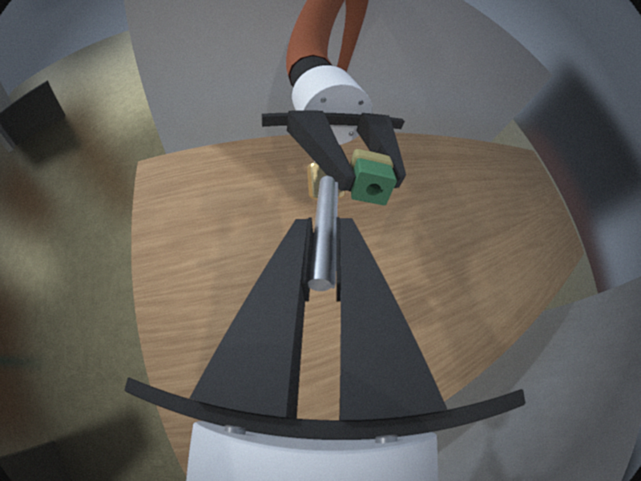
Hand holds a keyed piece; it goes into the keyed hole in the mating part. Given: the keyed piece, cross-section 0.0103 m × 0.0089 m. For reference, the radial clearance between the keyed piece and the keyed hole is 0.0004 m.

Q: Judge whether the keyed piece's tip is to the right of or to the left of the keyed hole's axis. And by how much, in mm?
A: 27 mm left
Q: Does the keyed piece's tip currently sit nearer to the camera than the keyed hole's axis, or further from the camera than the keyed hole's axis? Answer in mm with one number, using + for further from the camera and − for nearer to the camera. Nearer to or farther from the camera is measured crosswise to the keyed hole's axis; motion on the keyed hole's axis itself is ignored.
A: -14
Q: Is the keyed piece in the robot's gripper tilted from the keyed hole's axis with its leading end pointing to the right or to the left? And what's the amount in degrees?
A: 1° right
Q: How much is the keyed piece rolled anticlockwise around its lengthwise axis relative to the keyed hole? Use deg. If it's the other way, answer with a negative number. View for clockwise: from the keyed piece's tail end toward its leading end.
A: 3
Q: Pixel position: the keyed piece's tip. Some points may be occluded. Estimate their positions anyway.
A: (327, 182)
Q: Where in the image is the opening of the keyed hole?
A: (373, 189)
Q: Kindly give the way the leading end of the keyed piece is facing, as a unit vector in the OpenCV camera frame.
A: [0.06, -0.72, 0.69]
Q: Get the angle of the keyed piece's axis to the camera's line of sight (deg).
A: 33
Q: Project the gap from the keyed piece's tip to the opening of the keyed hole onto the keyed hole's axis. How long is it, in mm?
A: 8 mm
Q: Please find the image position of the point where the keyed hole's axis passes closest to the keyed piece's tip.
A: (375, 197)
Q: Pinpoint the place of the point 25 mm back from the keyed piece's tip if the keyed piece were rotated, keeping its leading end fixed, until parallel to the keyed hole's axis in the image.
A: (326, 210)
